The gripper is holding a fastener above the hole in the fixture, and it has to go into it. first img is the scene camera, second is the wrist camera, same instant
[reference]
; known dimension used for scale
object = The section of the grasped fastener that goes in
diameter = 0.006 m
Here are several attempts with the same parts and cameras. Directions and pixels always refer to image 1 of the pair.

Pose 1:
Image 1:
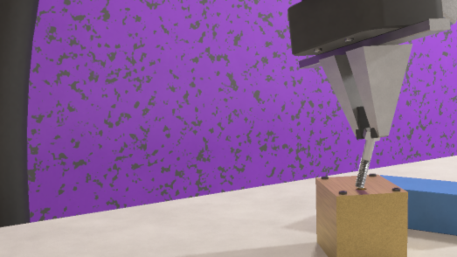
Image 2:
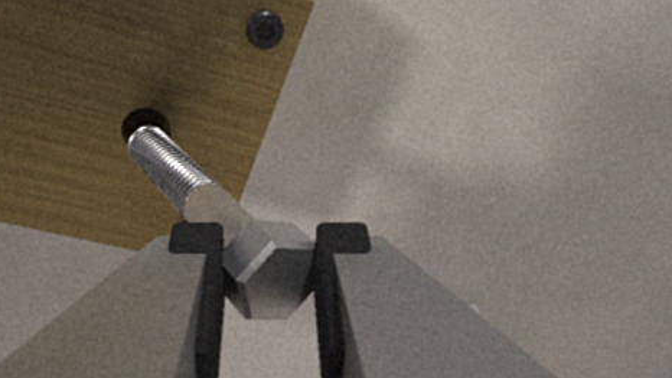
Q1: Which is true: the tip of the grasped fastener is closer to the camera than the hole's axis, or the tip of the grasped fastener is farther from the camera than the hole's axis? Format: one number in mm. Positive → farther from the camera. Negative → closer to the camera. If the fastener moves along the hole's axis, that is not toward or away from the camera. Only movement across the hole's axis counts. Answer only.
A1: -1

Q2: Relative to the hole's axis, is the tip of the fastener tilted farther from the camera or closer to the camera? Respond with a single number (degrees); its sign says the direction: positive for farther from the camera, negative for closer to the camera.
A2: 16.1

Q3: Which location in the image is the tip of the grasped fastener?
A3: [359, 186]

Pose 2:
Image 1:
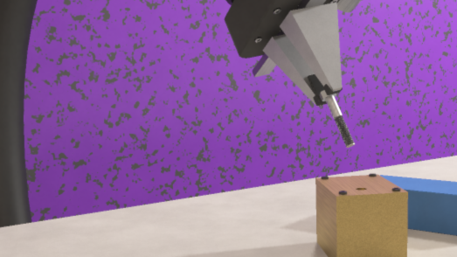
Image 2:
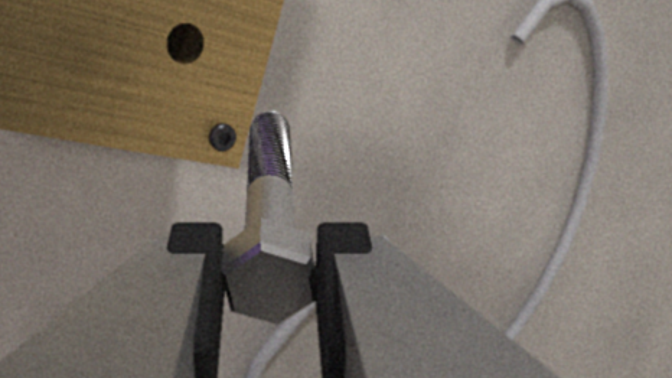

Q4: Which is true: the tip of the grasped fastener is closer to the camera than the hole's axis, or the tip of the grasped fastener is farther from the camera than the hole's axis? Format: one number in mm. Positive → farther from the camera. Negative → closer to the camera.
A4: -5

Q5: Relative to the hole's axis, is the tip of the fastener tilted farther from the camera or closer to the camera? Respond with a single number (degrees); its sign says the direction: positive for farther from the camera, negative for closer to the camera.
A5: -20.3

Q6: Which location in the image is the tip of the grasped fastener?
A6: [350, 145]

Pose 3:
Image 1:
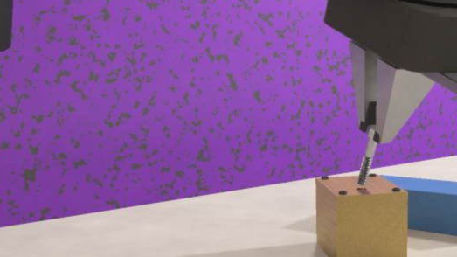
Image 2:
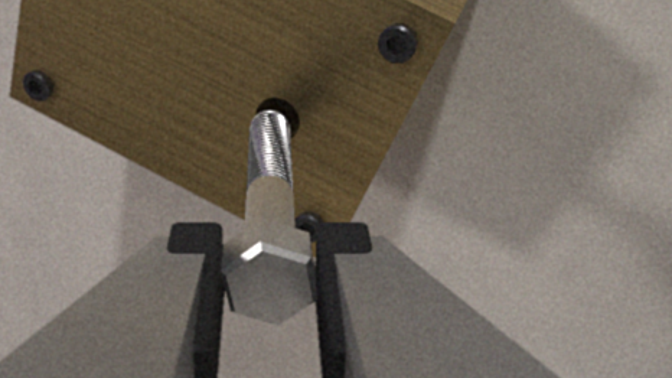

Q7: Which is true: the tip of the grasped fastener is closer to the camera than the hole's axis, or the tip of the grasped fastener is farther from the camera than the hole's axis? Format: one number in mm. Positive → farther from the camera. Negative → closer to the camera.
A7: 0

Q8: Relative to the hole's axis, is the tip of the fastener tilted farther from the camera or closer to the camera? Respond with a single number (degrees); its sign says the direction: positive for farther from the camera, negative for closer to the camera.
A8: 15.9

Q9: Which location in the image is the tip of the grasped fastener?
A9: [361, 183]

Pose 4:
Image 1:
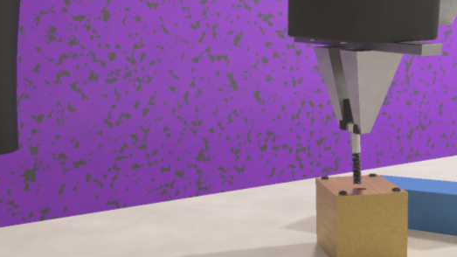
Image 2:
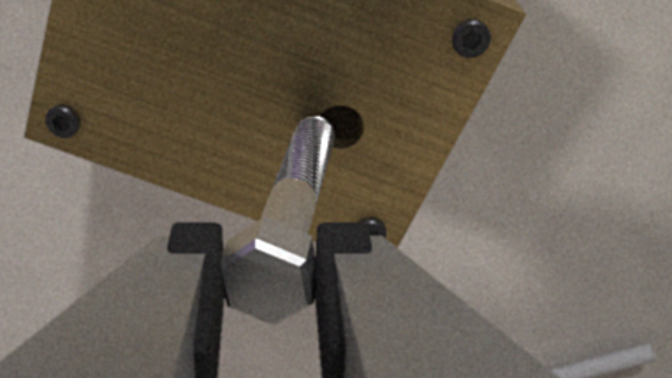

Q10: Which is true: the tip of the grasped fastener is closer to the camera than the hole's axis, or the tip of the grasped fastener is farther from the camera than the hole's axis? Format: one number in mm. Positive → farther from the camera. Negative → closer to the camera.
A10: 3

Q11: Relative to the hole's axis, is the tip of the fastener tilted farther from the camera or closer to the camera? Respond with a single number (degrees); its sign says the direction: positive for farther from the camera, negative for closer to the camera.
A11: -4.9

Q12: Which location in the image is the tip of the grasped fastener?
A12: [357, 183]

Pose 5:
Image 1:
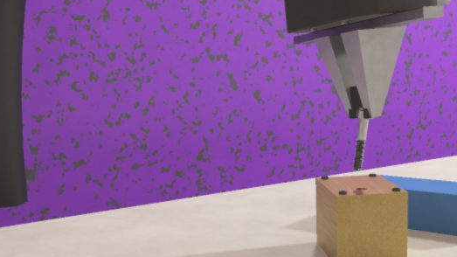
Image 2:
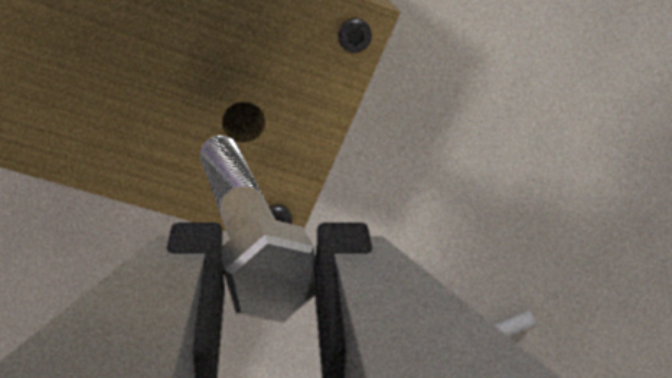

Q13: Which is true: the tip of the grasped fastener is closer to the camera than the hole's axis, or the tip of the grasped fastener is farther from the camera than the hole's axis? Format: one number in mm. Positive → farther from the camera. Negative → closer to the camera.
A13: 3

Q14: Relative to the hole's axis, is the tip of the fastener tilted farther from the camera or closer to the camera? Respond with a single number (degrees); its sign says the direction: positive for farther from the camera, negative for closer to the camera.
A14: 3.9

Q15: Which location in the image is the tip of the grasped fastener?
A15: [357, 170]

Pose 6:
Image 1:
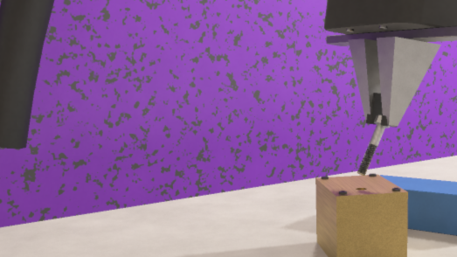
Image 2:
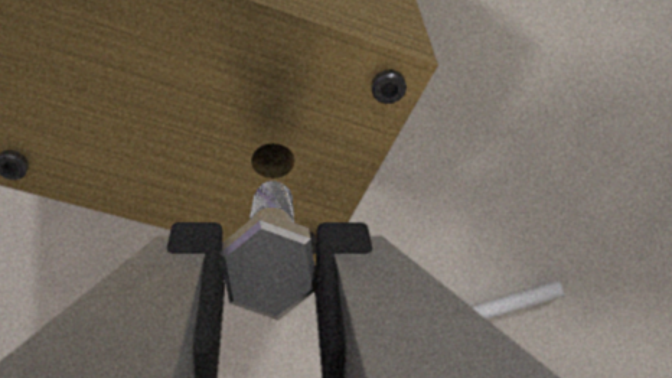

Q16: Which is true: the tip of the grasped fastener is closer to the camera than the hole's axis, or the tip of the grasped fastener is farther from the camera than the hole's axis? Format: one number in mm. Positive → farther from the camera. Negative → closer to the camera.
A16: 0

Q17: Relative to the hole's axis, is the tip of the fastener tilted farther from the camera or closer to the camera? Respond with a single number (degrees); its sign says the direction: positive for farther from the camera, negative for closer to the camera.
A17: -18.1

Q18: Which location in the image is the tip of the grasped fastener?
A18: [360, 174]
